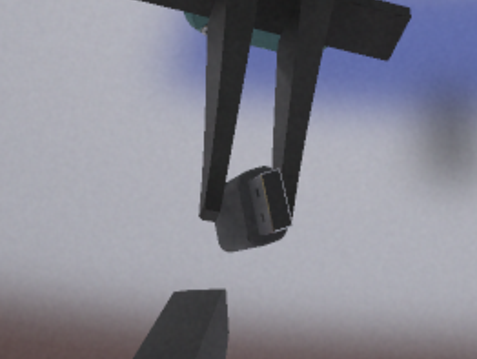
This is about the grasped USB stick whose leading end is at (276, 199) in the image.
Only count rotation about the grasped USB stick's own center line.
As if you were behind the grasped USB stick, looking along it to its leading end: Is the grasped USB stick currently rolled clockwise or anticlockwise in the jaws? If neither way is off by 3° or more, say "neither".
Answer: Clockwise
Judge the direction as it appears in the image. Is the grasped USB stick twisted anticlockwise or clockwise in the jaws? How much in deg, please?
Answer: 26.1° anticlockwise
